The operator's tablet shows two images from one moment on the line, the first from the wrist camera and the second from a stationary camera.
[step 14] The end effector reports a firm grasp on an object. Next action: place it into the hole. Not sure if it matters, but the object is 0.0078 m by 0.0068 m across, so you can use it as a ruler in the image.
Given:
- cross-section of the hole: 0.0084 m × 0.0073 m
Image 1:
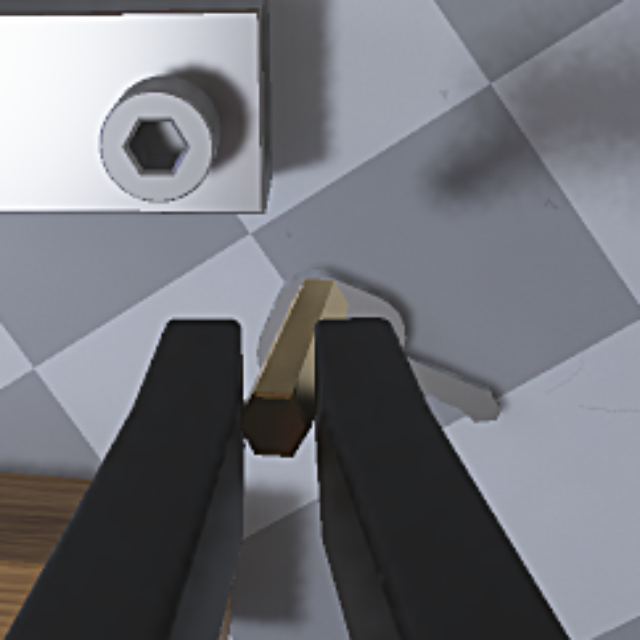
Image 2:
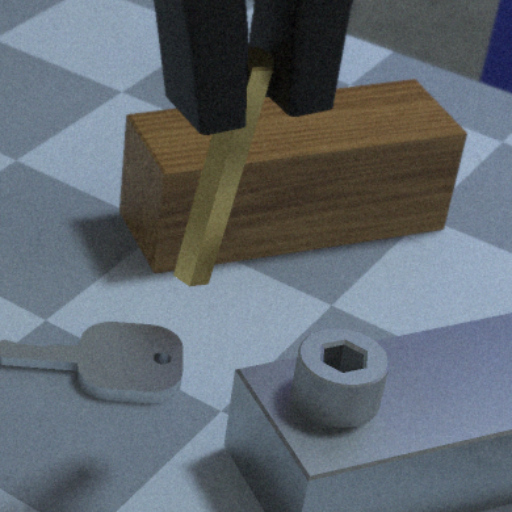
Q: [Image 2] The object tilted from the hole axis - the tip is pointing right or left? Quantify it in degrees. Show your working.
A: Tip at [191, 275]
30 mm back along its center line: [228, 148]
If it were straight, that would be at [207, 138]
The difference has a component of 22.5 px right
At about 5.74 px/mm, that's 22.5 / 5.74 = 3.9 mm
Its rear end leans asin(3.9 / 30) = 7° that way, so its tip points left
So: left, 7°
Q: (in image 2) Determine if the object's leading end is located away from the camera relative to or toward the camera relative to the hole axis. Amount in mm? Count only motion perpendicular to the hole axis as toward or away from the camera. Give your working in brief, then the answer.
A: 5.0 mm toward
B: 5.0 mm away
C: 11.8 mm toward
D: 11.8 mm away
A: Image 2: tip at [191, 275], hole at [344, 355]
Image 1: tip at [320, 302], hole at [156, 147]
Let g be the gap along the axis, d the offset away from image 2's camera, and s the offset to the right in image 2
s ≈ -30.3 mm
In image 2 it looks 9.1 mm out along the axis: 0.78 g + 0.63 d + 0.04 s = 9.1
In image 1 it looks 8.1 mm out along the axis: 0.29 g + 0.96 d - 0.02 s = 8.1
Solving: g = 9.1 mm, d = 5.0 mm
So: B
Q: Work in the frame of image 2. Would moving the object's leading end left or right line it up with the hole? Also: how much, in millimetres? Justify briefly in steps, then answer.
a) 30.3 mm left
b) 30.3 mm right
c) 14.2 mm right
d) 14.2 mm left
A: Tip at [191, 275], hole at [344, 355]
Gap along the axis ≈ 9.6 mm
Pushed straight in, it lands at [187, 314]
Its miss has a component of 161.2 px left
Scale that way ≈ 5.32 px/mm
Offset = 161.2 / 5.32 = 30.3 mm
So: b
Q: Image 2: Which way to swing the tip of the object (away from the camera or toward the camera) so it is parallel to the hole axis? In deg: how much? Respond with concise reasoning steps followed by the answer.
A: If it were straight, the object would be seen about 53° from end-on
It's seen about 50° from end-on
Its rear end leans 53 - 50 = 3° toward the camera, so its tip points away from the camera
So: toward, 3°
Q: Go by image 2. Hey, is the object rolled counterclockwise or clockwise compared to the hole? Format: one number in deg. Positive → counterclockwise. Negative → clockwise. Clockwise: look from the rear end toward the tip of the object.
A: 0
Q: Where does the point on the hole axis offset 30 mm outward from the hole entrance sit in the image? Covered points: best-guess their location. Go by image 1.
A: [122, 209]
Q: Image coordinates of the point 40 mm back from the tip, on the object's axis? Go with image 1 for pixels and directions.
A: [284, 396]
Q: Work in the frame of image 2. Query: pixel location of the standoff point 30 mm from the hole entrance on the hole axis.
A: [371, 224]
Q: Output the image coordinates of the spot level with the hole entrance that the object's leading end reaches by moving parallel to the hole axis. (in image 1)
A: [321, 278]
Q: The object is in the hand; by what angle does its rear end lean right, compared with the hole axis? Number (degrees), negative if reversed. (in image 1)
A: -6
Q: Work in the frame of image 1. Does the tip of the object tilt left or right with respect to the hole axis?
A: right
